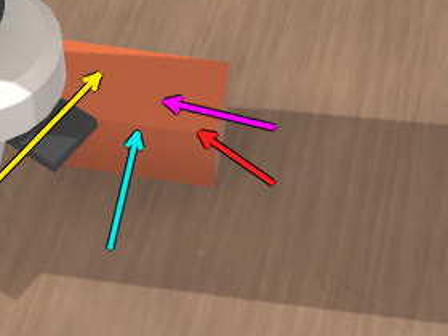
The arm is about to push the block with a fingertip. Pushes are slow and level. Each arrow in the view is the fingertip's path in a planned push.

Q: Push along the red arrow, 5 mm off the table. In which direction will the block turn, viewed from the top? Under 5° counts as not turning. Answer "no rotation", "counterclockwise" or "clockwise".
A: counterclockwise
